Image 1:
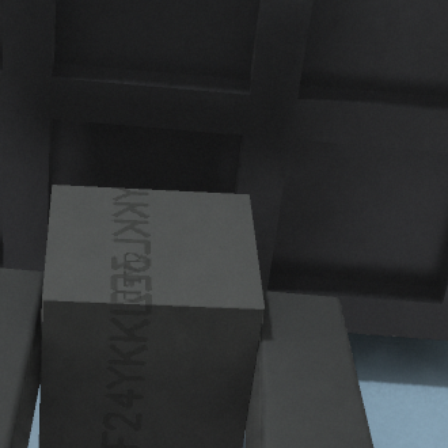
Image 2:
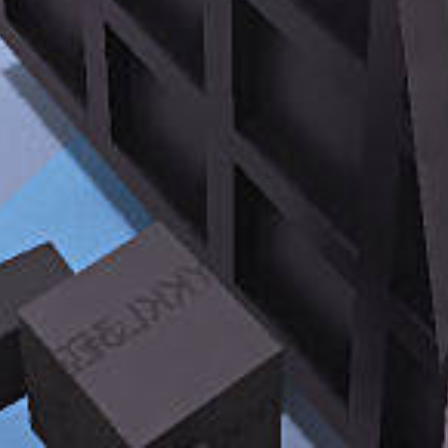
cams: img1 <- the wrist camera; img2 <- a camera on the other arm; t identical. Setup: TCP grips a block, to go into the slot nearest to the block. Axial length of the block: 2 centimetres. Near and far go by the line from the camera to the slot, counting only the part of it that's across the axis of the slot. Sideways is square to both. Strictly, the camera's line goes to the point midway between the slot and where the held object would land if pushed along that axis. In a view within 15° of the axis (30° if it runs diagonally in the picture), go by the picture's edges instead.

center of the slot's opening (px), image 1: (141,206)
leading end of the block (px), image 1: (145,266)
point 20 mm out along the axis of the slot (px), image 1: (132,308)
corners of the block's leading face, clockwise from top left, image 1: (52,184), (249,194), (228,341), (48,334)
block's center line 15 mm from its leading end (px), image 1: (146,351)
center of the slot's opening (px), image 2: (290,286)
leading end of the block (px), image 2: (220,342)
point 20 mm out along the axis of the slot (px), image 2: (151,370)
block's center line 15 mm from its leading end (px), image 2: (117,413)
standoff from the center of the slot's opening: 0.011 m
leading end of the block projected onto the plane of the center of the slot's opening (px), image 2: (295,297)
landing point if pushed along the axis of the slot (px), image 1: (149,213)

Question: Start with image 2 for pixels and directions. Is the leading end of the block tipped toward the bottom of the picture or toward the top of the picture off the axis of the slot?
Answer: up

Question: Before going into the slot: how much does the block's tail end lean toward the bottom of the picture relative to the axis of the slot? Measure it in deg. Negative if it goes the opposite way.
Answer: 3

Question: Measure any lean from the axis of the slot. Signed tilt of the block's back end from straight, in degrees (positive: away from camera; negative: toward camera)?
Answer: -2°

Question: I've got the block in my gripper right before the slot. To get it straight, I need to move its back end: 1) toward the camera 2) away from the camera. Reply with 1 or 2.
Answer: 2

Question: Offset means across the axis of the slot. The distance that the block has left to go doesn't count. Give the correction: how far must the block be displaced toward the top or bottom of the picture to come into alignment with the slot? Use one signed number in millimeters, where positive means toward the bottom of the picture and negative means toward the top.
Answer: -1 mm

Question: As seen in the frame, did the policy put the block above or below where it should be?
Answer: Below
